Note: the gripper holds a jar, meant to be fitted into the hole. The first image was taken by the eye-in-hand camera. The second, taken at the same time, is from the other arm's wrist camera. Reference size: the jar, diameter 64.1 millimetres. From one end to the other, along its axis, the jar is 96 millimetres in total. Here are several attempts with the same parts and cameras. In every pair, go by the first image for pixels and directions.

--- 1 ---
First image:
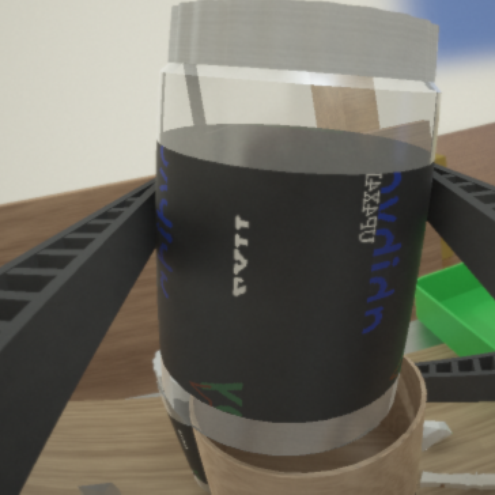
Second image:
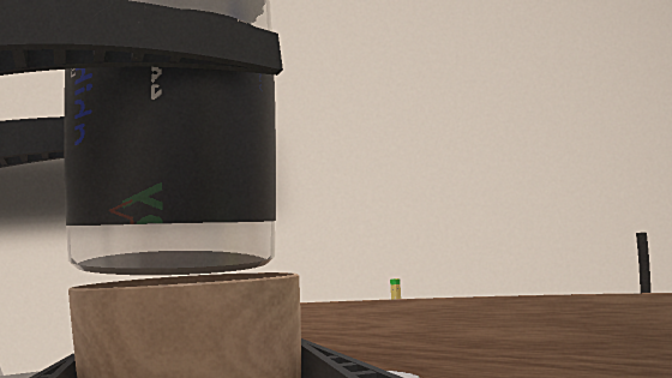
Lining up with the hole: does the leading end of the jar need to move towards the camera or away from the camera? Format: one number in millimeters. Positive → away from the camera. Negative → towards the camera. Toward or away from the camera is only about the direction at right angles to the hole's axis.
1.4
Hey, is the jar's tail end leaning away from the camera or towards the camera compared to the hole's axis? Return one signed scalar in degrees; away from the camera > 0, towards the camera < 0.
0
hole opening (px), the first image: (306, 389)

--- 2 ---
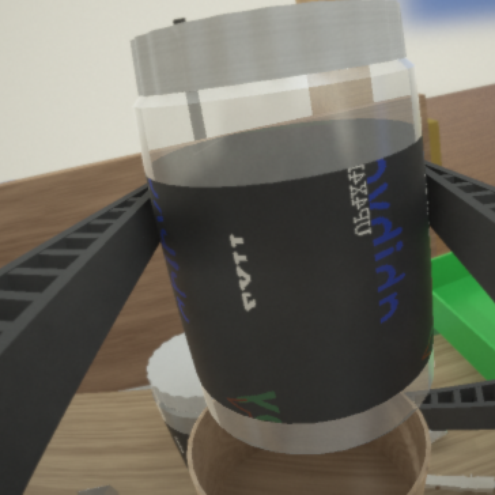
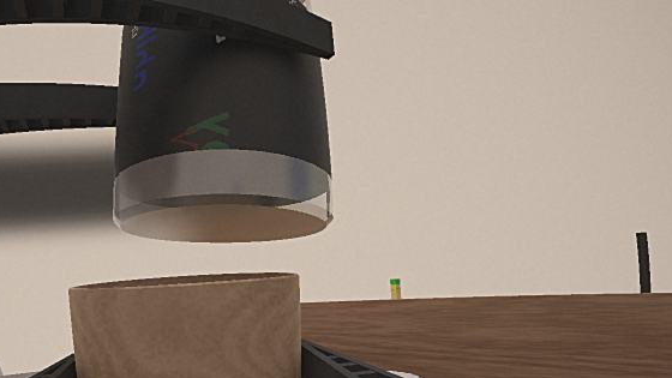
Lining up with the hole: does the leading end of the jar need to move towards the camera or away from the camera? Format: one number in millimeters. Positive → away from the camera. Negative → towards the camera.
-12.0
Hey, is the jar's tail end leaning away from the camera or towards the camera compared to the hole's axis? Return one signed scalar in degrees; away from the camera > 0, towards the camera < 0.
4
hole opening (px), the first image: (308, 439)

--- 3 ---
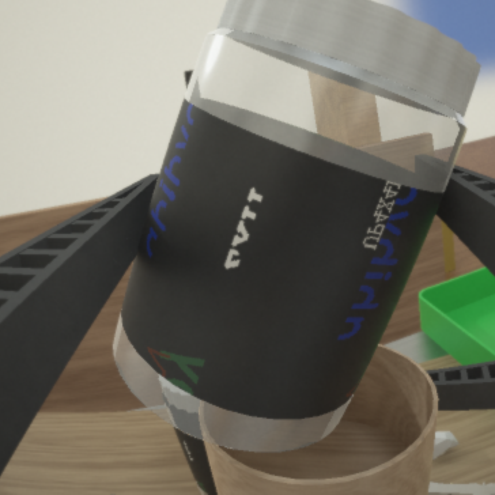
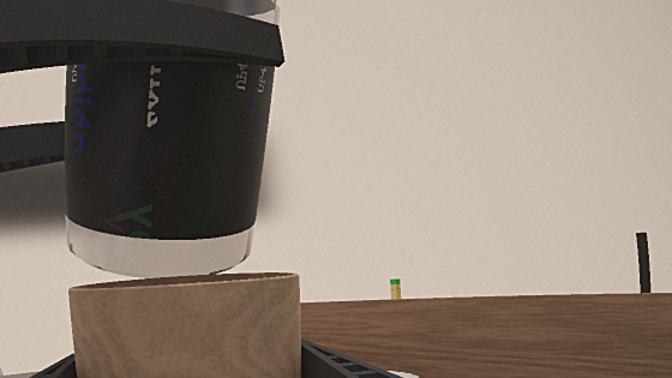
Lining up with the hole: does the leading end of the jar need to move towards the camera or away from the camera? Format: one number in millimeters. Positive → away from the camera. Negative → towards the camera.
0.5
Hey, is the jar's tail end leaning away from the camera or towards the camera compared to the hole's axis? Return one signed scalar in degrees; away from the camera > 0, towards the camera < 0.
0
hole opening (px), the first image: (317, 397)

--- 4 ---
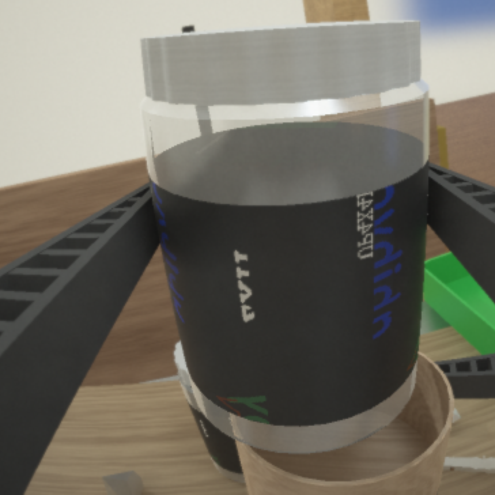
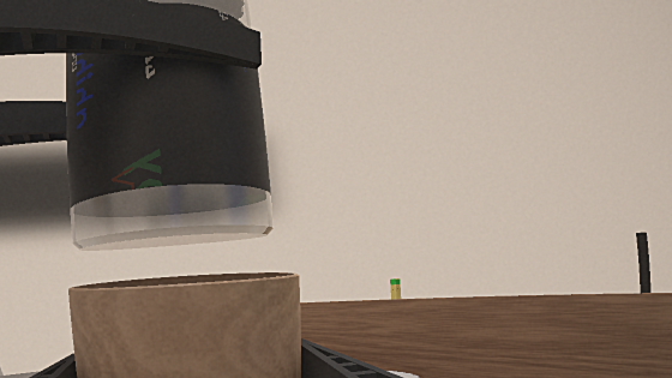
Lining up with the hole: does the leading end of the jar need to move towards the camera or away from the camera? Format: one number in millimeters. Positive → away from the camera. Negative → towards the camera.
0.5
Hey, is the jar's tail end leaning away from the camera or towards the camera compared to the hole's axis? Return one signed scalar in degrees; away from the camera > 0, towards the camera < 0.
-1
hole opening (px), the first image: (341, 397)
